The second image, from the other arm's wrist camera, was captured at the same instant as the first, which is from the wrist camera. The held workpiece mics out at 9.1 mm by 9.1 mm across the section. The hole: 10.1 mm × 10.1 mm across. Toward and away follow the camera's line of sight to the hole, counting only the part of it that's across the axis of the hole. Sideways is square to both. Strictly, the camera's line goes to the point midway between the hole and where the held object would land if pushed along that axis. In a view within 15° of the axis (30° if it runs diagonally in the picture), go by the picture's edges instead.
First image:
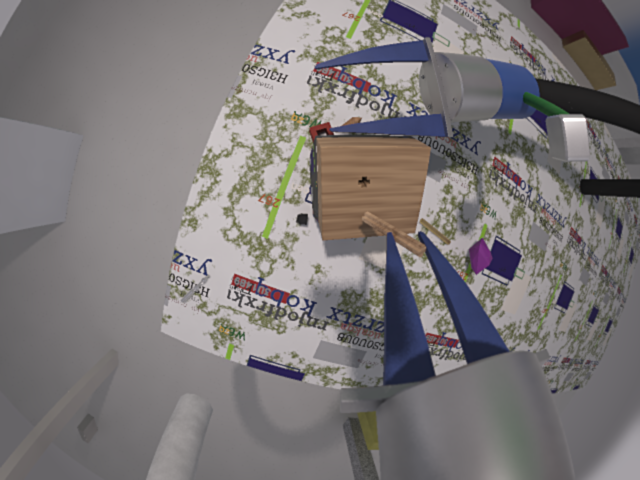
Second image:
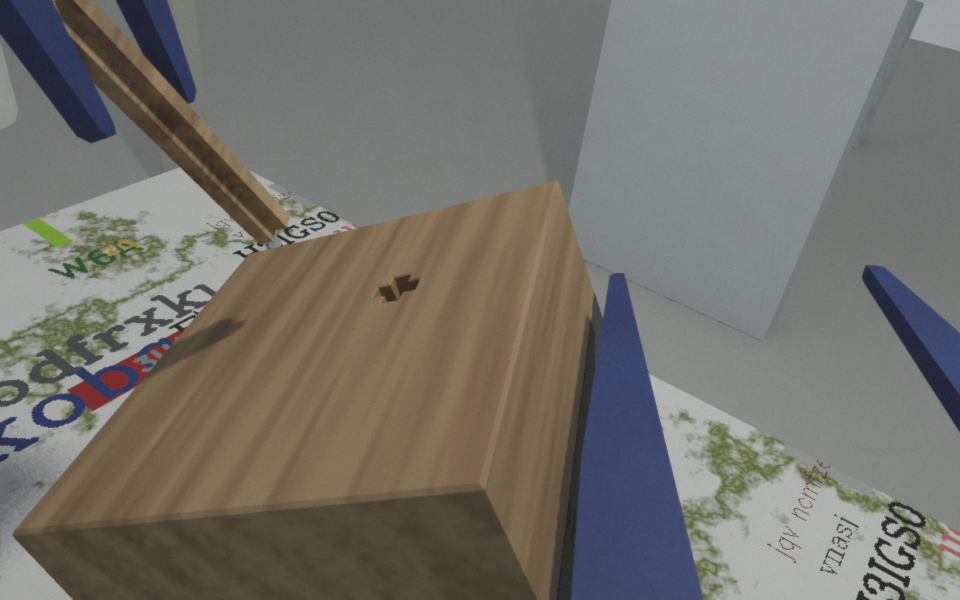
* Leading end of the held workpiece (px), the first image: (366, 216)
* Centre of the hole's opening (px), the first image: (364, 182)
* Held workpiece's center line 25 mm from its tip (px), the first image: (387, 229)
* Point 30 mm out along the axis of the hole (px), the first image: (374, 198)
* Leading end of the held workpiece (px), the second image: (269, 225)
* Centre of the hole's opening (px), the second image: (395, 287)
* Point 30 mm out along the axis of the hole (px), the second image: (336, 161)
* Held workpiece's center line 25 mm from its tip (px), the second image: (195, 148)
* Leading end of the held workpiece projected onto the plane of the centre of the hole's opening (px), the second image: (310, 300)
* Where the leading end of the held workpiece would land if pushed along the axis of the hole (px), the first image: (360, 205)
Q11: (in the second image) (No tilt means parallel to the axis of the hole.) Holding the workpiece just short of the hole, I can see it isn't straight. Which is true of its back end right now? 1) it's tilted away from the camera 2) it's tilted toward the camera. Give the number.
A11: 2
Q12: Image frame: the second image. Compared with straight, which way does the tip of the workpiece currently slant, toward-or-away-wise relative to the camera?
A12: Away from the camera
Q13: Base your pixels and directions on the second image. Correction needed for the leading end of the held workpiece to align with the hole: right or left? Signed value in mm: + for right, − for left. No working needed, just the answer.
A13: 18
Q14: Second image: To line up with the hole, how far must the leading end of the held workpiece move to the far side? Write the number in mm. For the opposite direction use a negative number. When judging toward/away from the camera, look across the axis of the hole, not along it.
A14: -14
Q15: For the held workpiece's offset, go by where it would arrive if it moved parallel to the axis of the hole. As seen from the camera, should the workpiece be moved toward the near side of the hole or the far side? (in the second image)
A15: near
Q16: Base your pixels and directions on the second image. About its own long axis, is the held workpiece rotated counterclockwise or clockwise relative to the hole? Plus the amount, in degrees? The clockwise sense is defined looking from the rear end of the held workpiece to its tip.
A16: Counterclockwise, 1.9 deg
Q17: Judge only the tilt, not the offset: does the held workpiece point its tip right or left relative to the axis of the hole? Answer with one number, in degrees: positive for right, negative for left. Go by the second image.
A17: 10.8
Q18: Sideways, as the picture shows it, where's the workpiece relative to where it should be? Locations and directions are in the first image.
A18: Too far left
